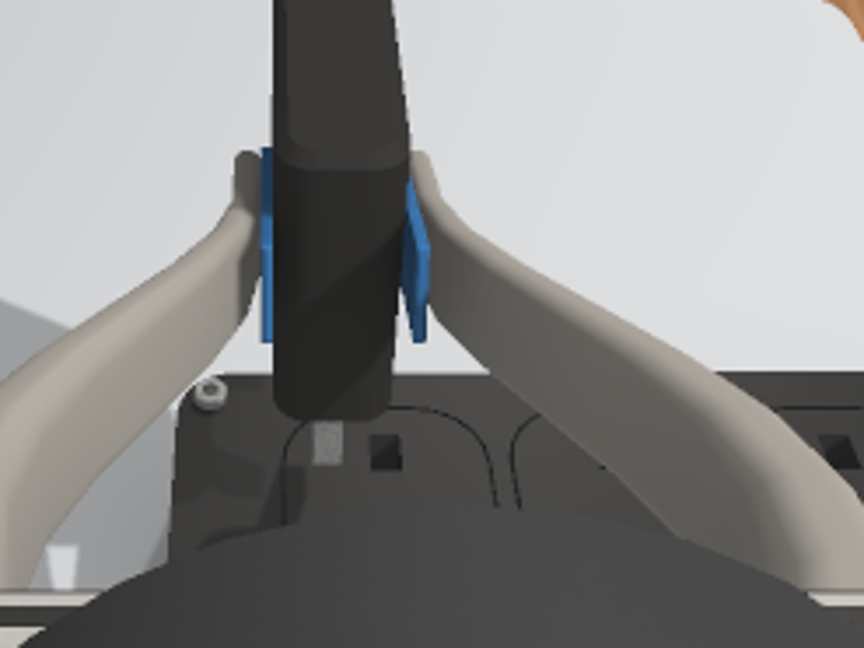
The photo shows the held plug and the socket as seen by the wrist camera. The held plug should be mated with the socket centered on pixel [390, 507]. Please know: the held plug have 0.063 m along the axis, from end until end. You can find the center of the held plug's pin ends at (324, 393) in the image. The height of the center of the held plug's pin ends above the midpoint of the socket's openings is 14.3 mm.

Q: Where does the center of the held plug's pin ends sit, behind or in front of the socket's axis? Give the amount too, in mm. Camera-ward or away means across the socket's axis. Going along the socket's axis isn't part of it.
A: Behind, 9.3 mm

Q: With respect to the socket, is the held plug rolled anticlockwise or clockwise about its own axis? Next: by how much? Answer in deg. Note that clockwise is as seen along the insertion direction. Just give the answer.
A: 0°

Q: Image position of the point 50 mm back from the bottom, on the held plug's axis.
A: (334, 131)

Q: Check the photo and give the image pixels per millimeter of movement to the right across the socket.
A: 6.5

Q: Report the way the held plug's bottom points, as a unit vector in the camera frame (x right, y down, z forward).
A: [0.00, 0.79, 0.62]

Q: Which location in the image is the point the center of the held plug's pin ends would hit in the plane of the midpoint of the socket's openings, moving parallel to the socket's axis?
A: (322, 456)

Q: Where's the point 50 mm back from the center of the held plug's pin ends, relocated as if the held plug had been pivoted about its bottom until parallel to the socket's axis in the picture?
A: (333, 130)

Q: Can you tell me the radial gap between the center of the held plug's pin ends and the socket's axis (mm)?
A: 14.4 mm

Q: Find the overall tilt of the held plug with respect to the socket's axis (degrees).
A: 0°
